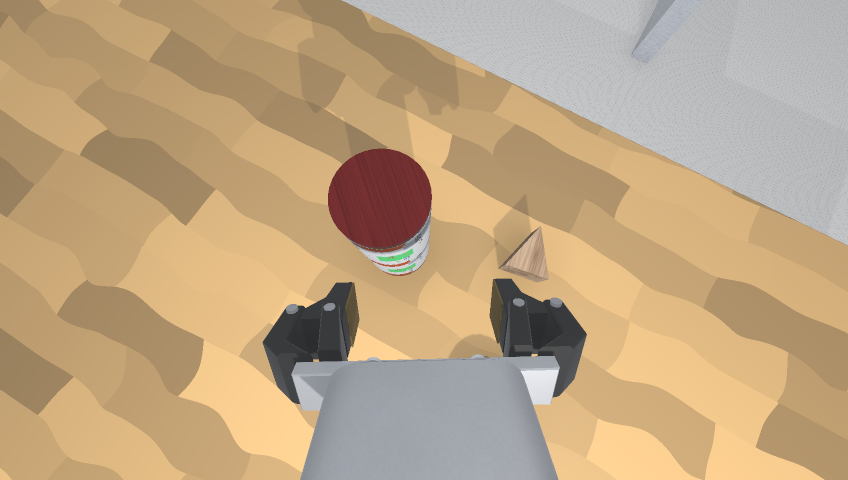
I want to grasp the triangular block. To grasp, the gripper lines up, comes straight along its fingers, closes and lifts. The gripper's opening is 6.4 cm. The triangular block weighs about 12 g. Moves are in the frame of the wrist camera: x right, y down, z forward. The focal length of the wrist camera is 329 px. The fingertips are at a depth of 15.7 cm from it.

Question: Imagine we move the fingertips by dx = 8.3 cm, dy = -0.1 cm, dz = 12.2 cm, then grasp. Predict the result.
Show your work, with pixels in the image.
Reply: Open fingertips: (484, 273) and (559, 271)
Their height above the table: 1.4 cm
Way in: clear.
The fingers overlap it by 1.6 cm from their tips.
Width at the pads: 3.3 cm
Once gripped, the pads press on it head-on.
Weight: about 12 g
Center of mass: (526, 258)
The pads can hold that.
Answer: It's held firmly, and lifts cleanly.
